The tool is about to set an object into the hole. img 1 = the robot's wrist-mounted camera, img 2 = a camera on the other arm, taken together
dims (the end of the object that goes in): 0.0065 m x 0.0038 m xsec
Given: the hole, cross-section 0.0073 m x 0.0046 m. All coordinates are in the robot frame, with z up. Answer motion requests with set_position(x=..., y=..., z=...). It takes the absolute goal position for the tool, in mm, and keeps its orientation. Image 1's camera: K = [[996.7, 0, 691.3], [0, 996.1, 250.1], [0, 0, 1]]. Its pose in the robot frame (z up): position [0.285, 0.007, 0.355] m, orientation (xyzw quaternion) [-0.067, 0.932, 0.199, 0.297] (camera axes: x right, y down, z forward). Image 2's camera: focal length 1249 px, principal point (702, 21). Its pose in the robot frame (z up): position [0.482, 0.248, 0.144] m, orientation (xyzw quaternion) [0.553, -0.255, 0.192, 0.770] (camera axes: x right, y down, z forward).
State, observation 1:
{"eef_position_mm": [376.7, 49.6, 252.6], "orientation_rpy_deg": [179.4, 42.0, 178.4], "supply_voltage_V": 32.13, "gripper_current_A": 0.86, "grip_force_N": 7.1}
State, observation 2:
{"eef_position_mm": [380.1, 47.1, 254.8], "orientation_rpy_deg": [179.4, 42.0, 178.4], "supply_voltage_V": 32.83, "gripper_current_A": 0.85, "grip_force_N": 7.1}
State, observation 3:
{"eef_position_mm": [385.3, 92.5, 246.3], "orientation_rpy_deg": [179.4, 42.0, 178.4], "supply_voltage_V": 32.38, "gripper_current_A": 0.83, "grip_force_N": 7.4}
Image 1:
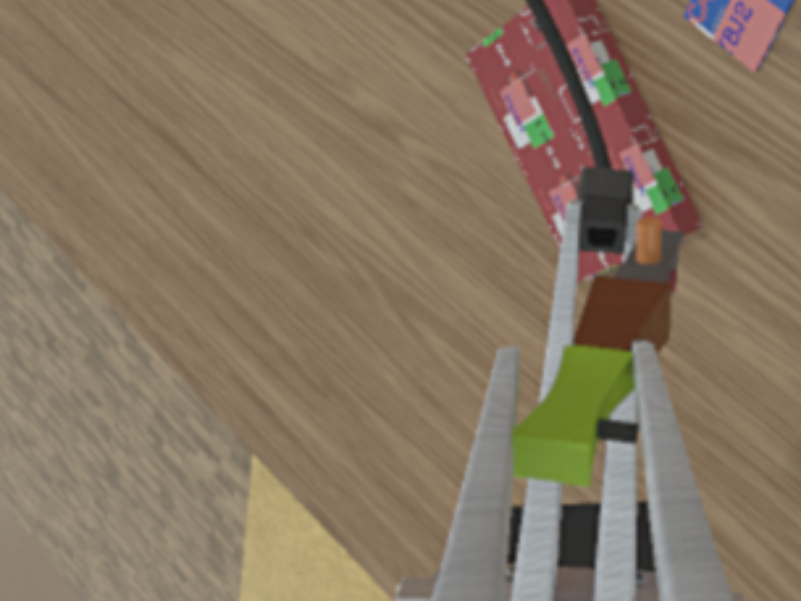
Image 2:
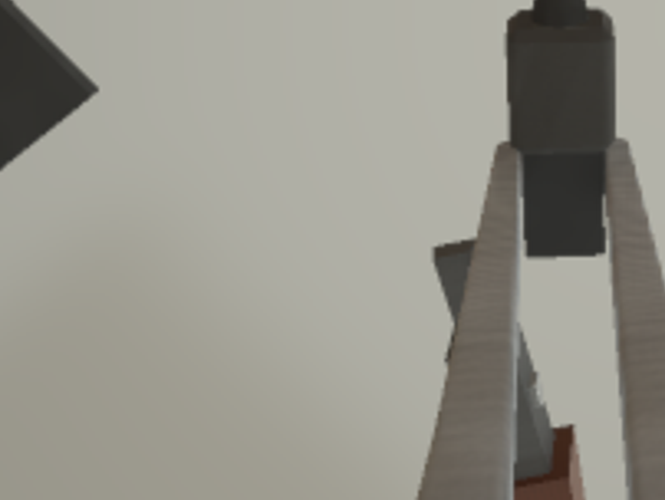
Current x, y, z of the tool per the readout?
[385.3, 92.5, 246.3]
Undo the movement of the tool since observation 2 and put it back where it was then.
set_position(x=380.1, y=47.1, z=254.8)
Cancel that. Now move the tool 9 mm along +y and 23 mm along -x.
set_position(x=362.3, y=101.5, z=246.3)
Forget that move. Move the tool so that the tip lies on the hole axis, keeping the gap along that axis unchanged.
set_position(x=397.3, y=92.6, z=255.7)
